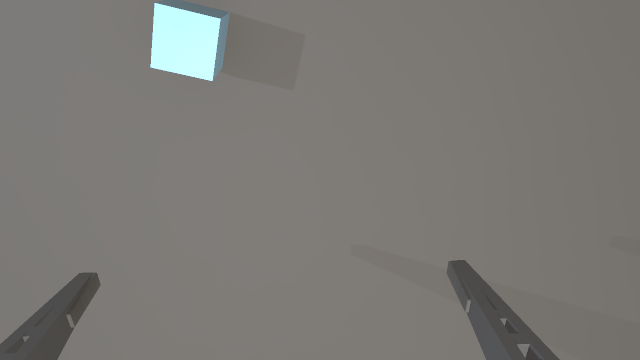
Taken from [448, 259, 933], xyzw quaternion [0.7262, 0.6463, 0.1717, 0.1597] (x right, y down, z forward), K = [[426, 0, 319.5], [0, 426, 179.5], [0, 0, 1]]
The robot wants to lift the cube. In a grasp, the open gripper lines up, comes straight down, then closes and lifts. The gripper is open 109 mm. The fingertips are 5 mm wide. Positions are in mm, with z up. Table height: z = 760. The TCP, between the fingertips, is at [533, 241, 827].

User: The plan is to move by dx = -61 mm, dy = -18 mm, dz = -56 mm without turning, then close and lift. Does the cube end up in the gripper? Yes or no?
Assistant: Yes
